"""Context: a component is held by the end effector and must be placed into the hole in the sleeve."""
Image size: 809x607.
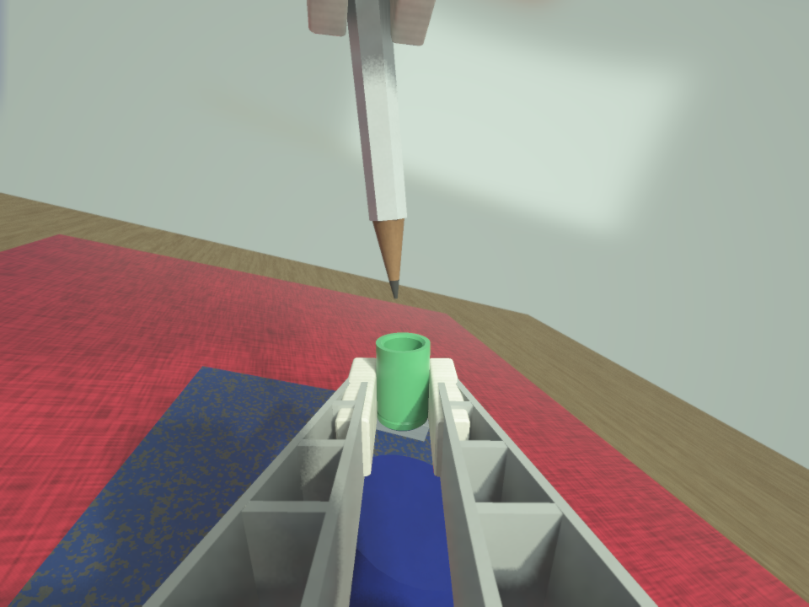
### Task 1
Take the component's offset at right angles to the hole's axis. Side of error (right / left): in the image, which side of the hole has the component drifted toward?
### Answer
Left
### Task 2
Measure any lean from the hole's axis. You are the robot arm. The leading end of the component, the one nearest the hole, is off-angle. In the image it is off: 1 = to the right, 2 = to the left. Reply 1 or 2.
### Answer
1
